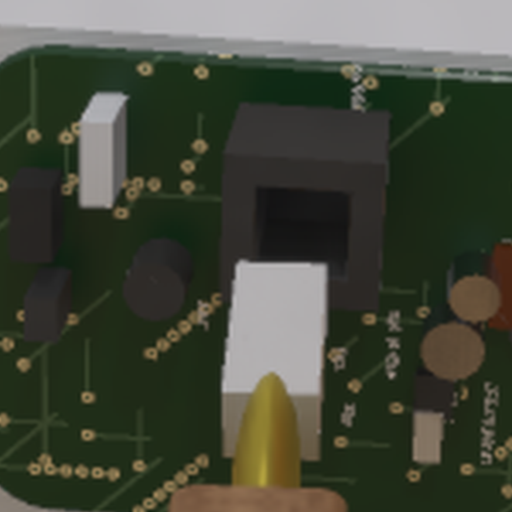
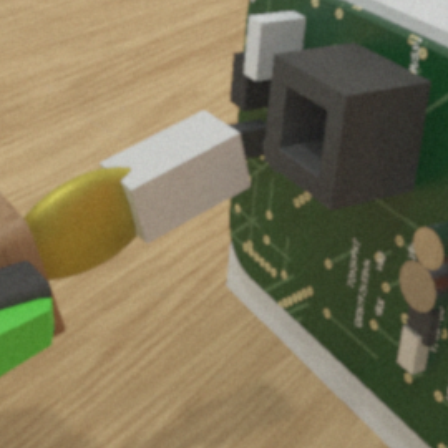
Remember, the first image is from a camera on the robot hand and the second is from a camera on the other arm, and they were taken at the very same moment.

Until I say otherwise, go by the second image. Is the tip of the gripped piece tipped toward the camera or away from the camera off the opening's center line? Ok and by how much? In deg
Toward, 6°
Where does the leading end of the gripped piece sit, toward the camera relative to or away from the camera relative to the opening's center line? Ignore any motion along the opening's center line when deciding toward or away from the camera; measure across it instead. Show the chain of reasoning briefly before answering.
The second image: tip at (228, 147), opening at (301, 130)
The first image: tip at (282, 293), opening at (301, 233)
Let g be the gap along the axis, d the offset away from the second image's camera, and s the offset downward in the second image
s ≈ 0.5 mm
In the second image it looks 10.7 mm out along the axis: 0.83 g + 0.56 d = 10.7
In the first image it looks -0.8 mm across the axis (right is positive): -0.8 d + 0.6 s = -0.8
Solving: g = 12.0 mm, d = 1.4 mm
Answer: Away
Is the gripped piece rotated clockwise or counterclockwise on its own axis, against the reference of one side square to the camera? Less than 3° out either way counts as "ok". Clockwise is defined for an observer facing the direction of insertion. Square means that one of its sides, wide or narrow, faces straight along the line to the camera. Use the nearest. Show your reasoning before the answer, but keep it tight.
Across its tip, its midline runs from (222, 122) to (233, 171)
Square to the camera, that would run from (213, 120) to (242, 174)
So it's rolled about 36° clockwise
Answer: Clockwise
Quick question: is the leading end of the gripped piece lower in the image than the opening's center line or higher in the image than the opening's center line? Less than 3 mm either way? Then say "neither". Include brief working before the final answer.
Tip at (228, 147), opening at (301, 130)
Gap along the axis ≈ 12.0 mm
Pushed straight in, it lands at (297, 134)
Its miss has a component of 3.4 px down in the image
Scale that way ≈ 6.79 px/mm
Offset = 3.4 / 6.79 = 0.5 mm
Answer: neither
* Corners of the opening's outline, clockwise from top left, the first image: (256, 187), (350, 193), (346, 279), (253, 273)
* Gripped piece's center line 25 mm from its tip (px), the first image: (265, 492)
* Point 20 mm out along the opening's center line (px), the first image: (284, 322)
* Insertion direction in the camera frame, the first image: [0.04, -0.26, 0.96]
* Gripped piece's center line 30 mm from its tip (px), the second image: (40, 247)
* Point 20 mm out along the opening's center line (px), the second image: (182, 152)
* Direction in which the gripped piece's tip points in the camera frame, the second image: [0.83, -0.41, 0.38]
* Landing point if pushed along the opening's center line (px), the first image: (292, 242)
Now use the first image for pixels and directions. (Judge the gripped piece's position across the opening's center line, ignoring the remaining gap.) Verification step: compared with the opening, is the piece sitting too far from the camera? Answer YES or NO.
YES
